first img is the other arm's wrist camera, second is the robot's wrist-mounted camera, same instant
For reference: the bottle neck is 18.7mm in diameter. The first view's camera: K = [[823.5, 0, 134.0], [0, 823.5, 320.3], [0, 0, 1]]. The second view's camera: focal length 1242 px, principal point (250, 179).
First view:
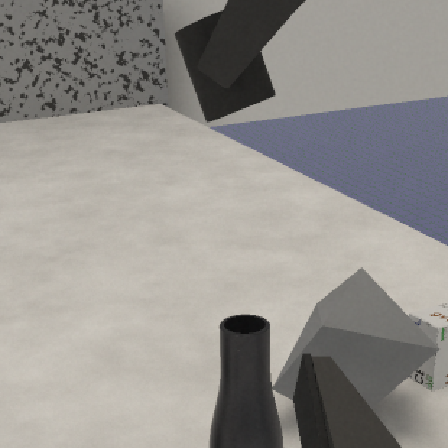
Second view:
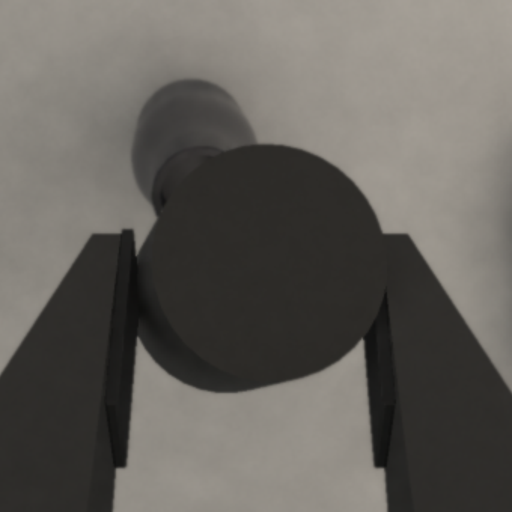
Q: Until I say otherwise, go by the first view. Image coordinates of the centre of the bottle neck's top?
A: (244, 324)
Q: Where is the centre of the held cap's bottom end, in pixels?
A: (241, 109)
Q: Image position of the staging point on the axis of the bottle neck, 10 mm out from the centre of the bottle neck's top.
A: (244, 299)
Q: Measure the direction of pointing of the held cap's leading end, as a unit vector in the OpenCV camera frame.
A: [0.37, 0.91, 0.20]
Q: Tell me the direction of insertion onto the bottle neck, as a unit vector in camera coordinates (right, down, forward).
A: [0.07, 0.91, 0.42]
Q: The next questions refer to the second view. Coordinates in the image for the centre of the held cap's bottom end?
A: (225, 294)
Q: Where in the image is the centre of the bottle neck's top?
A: (201, 195)
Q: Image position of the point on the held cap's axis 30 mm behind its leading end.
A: (271, 260)
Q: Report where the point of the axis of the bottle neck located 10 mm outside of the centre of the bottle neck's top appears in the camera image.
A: (203, 205)
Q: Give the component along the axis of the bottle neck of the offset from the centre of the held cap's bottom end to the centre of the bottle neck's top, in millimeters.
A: 78.1 mm
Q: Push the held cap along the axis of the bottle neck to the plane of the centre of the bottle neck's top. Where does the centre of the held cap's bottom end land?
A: (206, 193)
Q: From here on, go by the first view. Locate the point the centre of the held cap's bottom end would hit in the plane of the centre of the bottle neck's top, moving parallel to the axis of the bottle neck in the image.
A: (243, 323)
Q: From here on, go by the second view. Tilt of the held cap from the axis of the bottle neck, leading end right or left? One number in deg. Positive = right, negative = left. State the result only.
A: -6
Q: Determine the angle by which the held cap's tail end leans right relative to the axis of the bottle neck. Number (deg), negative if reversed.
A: 6
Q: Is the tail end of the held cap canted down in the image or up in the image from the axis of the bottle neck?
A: up
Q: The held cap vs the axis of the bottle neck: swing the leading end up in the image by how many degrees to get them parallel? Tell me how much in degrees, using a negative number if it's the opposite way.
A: 20
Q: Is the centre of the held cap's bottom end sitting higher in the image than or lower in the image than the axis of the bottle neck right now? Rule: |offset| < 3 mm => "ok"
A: ok
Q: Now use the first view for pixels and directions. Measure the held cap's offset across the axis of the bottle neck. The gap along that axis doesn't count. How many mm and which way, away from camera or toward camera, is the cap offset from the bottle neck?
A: 0.9 mm away from the camera.
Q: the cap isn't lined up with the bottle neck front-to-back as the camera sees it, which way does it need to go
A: forward, toward the camera
